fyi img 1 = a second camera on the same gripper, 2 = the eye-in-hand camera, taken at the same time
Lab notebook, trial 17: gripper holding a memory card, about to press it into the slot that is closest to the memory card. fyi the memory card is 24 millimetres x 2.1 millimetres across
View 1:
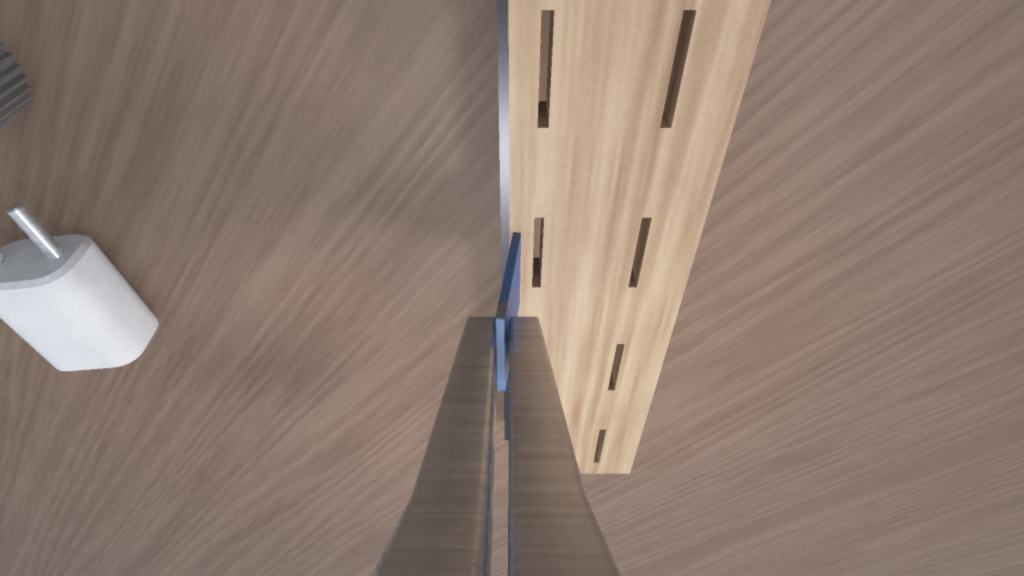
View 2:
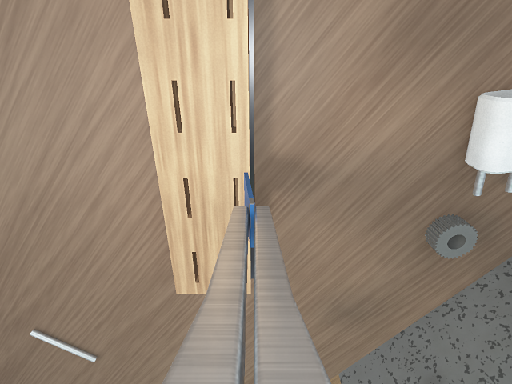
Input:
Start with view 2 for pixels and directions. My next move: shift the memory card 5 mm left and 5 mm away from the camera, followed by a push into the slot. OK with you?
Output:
No. Swing the memory card's tail end 7.2° left and 2.5° toward the camera, pivoting on its leading end. Then make that move, and slide it straight in.
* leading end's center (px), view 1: (516, 268)
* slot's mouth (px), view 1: (537, 254)
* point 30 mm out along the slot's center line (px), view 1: (542, 341)
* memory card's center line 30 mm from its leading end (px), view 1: (501, 350)
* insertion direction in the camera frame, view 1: [0.00, -0.70, 0.72]
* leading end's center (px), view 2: (246, 192)
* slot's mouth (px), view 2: (236, 198)
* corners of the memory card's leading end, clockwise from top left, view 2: (243, 172), (247, 172), (248, 210), (244, 211)
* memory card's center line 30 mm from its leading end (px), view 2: (252, 224)
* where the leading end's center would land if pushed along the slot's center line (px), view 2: (246, 191)
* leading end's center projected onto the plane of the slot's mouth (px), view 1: (516, 266)
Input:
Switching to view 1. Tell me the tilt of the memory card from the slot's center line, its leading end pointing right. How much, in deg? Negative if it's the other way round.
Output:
6.7
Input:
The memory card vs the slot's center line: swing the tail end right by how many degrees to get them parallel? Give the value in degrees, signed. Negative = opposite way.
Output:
6.7
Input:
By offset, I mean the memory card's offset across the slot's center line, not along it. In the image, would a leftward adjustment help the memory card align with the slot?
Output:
No
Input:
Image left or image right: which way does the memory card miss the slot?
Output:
Image left
